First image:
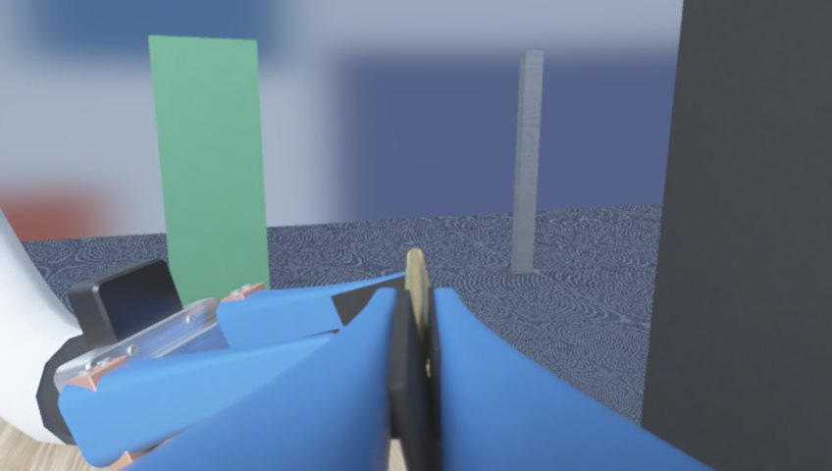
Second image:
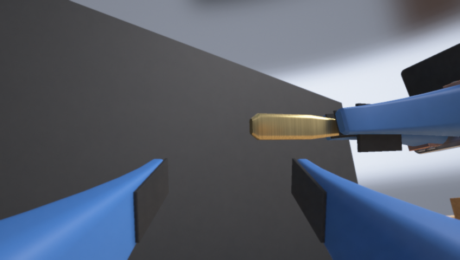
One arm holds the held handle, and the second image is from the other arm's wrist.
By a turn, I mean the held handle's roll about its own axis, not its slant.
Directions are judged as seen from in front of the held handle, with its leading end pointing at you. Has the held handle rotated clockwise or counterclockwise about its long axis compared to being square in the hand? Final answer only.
Clockwise
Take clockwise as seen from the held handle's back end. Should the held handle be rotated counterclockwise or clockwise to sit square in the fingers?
Clockwise
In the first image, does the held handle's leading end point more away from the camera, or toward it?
Away
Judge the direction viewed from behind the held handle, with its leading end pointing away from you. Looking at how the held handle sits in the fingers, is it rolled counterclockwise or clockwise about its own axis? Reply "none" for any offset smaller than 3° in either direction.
Counterclockwise
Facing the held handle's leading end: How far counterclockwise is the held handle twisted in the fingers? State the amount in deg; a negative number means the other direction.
-12
